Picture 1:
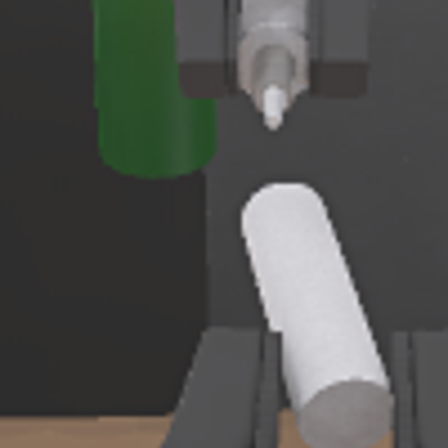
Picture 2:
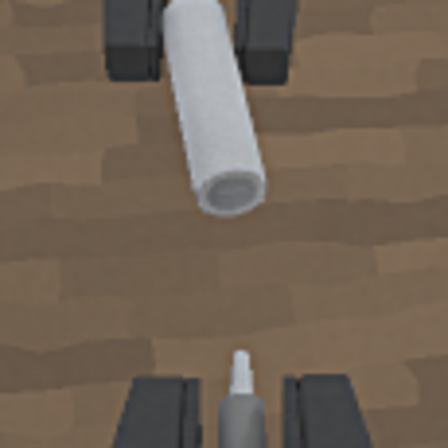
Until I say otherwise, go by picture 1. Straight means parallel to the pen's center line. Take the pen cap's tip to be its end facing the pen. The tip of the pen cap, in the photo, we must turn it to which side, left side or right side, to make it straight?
right

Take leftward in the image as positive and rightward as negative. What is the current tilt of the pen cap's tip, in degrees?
10°

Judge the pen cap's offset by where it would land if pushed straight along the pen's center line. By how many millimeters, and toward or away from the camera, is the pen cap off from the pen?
1.2 mm toward the camera.

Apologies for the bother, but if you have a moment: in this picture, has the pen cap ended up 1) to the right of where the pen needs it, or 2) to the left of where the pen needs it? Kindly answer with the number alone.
1

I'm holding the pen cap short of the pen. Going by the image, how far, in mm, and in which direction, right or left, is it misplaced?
1.3 mm, right
